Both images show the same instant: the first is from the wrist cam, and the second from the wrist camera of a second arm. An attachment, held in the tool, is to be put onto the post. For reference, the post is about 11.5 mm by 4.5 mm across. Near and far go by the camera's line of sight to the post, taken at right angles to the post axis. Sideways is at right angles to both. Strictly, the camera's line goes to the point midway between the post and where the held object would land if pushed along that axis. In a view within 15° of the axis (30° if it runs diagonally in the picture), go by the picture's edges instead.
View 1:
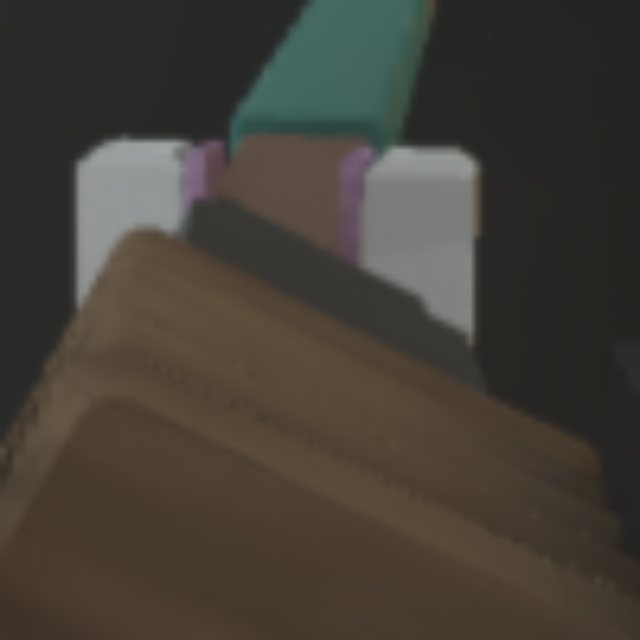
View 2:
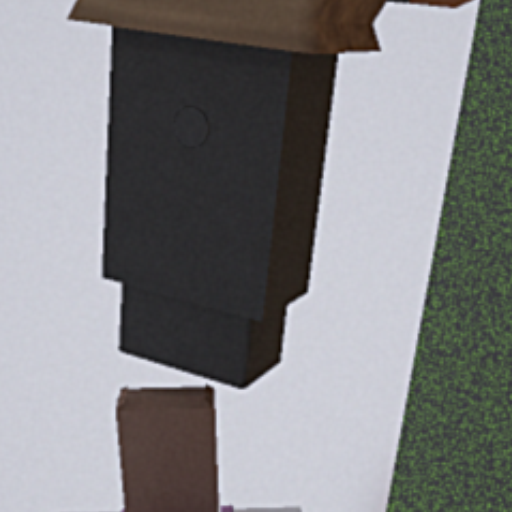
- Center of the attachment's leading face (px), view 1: [288, 306]
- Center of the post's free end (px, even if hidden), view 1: [237, 307]
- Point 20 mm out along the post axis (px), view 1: [191, 405]
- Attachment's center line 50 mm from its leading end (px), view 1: [287, 601]
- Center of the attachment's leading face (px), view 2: [200, 357]
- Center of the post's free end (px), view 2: [165, 391]
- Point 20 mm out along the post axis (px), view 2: [155, 227]
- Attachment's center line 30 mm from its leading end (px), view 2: [222, 96]
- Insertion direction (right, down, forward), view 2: [0.02, 0.92, 0.40]
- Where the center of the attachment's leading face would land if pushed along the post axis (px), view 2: [201, 384]
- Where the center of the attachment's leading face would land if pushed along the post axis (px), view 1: [294, 290]

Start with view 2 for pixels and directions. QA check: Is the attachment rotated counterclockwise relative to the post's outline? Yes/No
No

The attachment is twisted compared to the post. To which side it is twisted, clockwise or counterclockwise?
Clockwise

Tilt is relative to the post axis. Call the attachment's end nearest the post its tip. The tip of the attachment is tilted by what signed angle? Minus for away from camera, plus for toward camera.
+2°

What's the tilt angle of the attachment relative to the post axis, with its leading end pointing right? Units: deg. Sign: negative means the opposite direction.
-7

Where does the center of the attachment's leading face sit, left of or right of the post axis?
Right

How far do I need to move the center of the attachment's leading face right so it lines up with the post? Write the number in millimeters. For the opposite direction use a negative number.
-4

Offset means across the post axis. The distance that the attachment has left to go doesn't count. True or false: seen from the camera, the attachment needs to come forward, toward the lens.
True

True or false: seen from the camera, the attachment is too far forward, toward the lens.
False

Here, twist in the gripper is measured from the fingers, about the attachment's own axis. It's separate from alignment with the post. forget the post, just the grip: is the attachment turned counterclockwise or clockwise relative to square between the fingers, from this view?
clockwise

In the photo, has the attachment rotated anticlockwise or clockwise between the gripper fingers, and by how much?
It has rotated 28° clockwise between the fingers.
